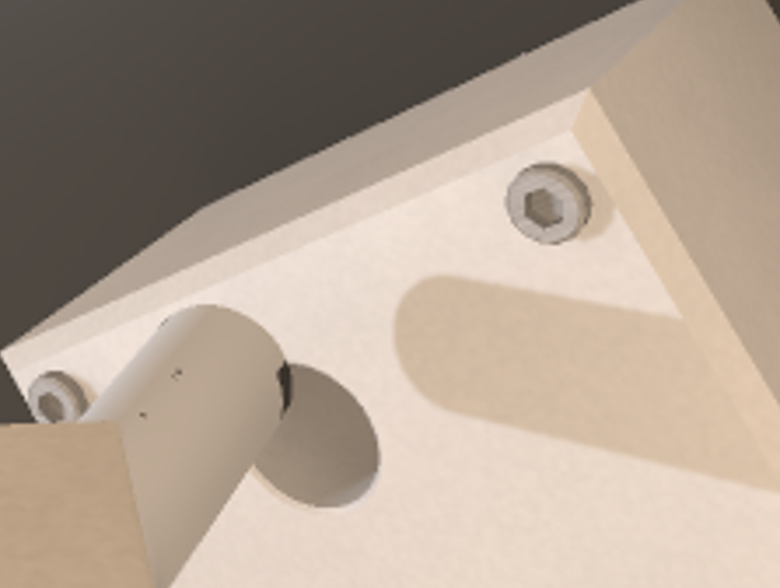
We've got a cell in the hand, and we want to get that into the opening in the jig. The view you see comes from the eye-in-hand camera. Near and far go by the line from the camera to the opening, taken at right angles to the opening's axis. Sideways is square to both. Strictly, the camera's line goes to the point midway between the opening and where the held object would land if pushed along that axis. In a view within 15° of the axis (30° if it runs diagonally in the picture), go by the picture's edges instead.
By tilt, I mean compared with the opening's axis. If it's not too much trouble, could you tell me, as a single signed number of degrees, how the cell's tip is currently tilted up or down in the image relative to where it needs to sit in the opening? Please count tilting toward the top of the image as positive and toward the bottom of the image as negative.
+7°

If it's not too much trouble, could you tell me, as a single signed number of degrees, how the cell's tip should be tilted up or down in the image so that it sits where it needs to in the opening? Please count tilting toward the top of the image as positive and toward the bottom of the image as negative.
-7°

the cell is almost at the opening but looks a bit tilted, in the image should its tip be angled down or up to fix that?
its tip should be angled down.

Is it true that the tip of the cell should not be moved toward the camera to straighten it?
No

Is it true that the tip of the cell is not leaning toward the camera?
Yes

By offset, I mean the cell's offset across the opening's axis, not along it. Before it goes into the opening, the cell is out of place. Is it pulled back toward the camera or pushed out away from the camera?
Pulled back

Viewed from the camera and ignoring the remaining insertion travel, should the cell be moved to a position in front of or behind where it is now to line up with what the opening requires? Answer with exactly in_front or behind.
behind

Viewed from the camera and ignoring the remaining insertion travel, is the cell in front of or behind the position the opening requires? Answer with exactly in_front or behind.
in_front

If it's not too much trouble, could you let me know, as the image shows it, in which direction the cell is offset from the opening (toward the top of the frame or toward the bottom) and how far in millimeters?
Toward the top of the frame, 7.4 mm
